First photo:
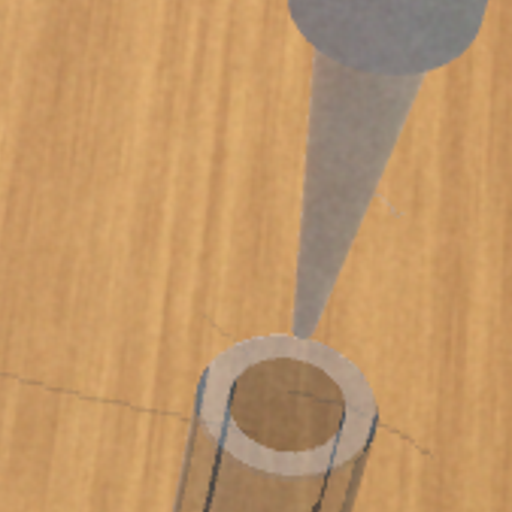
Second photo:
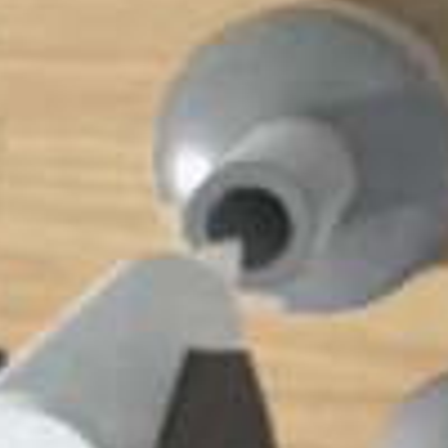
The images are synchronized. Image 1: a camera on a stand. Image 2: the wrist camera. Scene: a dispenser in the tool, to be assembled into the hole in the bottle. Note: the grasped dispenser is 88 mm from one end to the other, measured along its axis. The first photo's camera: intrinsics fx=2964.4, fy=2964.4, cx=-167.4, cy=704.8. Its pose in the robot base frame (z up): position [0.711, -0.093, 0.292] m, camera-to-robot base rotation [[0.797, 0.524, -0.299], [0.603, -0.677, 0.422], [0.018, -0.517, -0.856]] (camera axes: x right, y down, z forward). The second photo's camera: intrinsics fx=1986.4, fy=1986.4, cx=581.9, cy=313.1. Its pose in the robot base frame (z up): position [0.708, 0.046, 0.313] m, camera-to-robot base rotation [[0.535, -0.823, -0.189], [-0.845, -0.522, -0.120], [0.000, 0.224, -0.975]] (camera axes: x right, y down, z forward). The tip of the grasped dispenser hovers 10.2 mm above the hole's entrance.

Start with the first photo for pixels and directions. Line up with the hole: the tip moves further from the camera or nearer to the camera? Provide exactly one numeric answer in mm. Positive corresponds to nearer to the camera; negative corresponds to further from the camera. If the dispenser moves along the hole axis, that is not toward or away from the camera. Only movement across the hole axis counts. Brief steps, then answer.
The first photo: tip at (302, 330), hole at (287, 404)
The second photo: tip at (233, 247), hole at (249, 228)
Let g be the gap along the axis, d the offset away from the first photo's camera, and s the offset to the right in the first photo
s ≈ -0.2 mm
In the first photo it looks 6.3 mm out along the axis: 0.62 g + 0.79 d = 6.3
In the second photo it looks 0.1 mm across the axis (right is positive): -0.85 d - 0.53 s = 0.1
Solving: g = 10.2 mm, d = 0.0 mm
=> 0.0
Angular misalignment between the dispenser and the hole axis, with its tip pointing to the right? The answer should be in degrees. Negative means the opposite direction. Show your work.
Tip at (302, 330)
30 mm back along its center line: (365, 80)
If it were straight, that would be at (365, 78)
The difference has a component of 0.7 px to the right
At about 13.55 px/mm, that's 0.7 / 13.55 = 0.1 mm
Its tail end leans asin(0.1 / 30) = 0° that way
=> 0
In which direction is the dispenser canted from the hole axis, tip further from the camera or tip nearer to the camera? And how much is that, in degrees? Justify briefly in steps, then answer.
If it were straight, the dispenser would be seen about 39° from end-on
It's seen about 39° from end-on
Its tail end leans 39 - 39 = 0°
=> 0°
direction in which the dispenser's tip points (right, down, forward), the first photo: [-0.02, 0.51, 0.86]
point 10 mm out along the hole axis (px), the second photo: (234, 244)
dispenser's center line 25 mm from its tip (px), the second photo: (192, 295)
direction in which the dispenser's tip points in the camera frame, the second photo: [-0.01, -0.22, 0.97]
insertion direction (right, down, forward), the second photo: [0.00, -0.22, 0.97]
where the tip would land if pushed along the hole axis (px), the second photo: (248, 230)
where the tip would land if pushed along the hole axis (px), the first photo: (284, 403)
